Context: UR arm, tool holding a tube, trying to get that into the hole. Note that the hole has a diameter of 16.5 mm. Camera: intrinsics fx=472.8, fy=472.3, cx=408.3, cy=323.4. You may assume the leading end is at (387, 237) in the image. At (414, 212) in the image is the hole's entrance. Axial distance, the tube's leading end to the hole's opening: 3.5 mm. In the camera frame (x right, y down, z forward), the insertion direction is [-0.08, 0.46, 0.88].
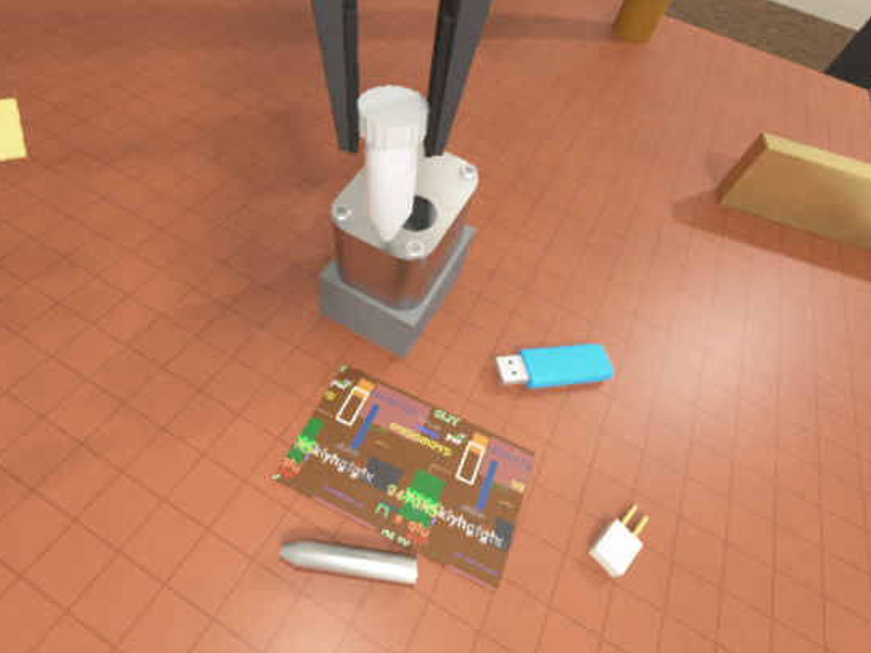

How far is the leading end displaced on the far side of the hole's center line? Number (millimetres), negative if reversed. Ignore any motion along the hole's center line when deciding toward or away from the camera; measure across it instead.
-14.7
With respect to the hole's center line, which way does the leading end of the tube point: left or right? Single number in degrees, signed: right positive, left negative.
+1
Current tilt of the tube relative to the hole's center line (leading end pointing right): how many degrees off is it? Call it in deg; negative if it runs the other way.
+1
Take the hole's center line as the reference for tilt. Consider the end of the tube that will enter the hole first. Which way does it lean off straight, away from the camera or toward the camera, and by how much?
Toward the camera, 7°
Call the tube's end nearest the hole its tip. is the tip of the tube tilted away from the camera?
no
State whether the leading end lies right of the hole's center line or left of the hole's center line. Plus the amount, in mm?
left, 8.5 mm
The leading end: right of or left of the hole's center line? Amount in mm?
left, 8.5 mm
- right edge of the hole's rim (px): (437, 215)
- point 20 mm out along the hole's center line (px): (419, 170)
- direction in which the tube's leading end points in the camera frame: [-0.07, 0.56, 0.82]
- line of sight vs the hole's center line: 41°
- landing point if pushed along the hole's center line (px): (386, 243)
